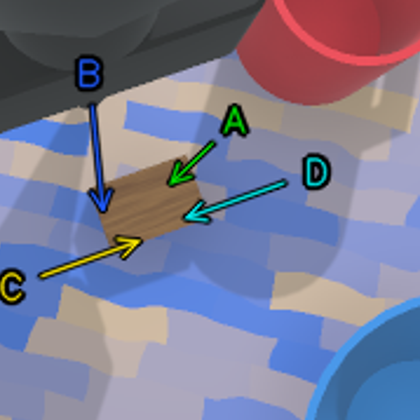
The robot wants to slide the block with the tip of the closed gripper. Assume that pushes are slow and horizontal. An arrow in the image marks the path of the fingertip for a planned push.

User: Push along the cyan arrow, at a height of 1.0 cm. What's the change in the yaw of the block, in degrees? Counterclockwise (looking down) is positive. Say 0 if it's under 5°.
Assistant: -8
